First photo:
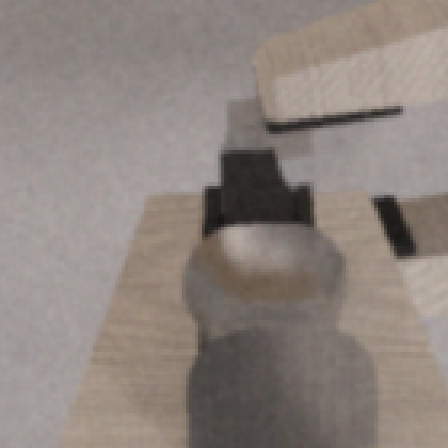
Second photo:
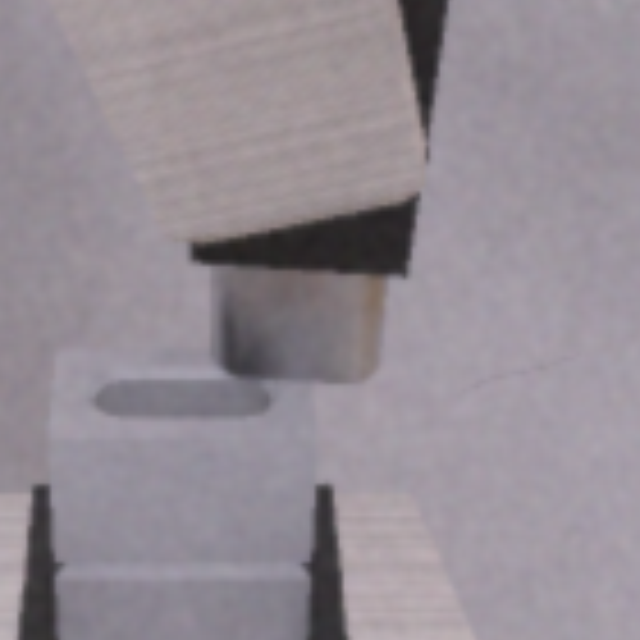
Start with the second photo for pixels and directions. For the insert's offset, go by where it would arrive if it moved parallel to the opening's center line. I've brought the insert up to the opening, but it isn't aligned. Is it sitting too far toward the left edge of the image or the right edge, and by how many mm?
The right edge, 8.2 mm
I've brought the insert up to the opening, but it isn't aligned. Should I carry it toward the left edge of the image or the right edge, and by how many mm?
The left edge, 8.2 mm
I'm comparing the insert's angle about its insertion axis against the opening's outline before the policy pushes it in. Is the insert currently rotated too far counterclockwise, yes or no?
No.
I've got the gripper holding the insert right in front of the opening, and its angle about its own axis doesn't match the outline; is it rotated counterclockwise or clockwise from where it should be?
It's rotated 7° clockwise from where it should be.
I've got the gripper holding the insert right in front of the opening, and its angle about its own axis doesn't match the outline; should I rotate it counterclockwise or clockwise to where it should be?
Rotate it 7° counterclockwise.
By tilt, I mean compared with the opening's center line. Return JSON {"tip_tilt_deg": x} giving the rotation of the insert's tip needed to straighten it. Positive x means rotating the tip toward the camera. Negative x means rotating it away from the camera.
{"tip_tilt_deg": 4}
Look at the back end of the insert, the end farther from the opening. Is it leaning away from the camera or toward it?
Toward it
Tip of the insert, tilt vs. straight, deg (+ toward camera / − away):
-4°
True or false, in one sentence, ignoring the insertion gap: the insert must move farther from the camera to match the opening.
False, it must not move farther from the camera.
